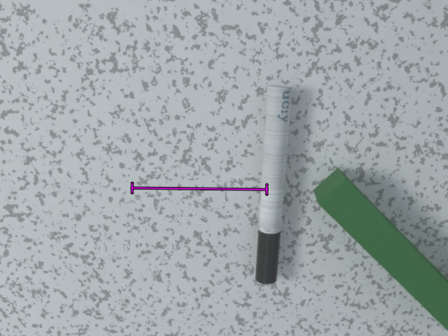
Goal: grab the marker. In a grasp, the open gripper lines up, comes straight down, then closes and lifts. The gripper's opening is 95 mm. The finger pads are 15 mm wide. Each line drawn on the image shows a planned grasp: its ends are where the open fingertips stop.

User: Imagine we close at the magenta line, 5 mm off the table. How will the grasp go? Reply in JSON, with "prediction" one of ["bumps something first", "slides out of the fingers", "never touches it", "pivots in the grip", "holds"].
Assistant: {"prediction": "bumps something first"}
